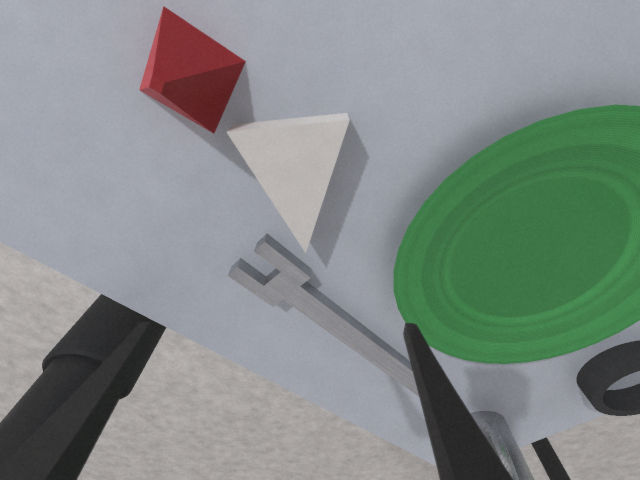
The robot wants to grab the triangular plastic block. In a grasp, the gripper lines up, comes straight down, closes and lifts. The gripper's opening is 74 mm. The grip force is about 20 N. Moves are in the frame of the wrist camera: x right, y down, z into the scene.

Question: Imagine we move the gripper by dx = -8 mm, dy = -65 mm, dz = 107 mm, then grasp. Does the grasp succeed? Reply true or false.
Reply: false

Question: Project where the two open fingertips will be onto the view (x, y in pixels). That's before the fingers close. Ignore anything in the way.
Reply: (230, 179) and (346, 179)

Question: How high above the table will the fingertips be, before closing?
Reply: 29 mm

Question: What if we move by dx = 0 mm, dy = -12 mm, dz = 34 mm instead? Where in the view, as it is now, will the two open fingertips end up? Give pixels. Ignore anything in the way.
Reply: (197, 273) and (381, 273)

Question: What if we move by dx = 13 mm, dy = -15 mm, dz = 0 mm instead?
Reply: (199, 277) and (450, 278)
